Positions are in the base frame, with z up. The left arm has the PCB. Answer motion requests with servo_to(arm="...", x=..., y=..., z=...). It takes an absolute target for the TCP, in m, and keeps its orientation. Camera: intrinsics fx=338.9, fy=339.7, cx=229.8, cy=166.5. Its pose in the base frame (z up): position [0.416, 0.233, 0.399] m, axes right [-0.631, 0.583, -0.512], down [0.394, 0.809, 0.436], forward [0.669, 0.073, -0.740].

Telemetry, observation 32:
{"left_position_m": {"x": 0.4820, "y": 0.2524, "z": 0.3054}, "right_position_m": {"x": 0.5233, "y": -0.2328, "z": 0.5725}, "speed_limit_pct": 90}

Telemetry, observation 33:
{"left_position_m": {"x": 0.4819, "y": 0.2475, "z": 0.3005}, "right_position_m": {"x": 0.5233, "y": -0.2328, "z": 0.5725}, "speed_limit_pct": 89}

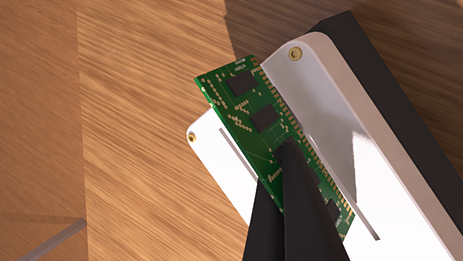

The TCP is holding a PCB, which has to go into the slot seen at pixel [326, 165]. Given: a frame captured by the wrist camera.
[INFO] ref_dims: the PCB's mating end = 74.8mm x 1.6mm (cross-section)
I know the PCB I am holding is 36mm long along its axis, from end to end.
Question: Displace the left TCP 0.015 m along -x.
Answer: servo_to(arm="left", x=0.4669, y=0.2475, z=0.3005)
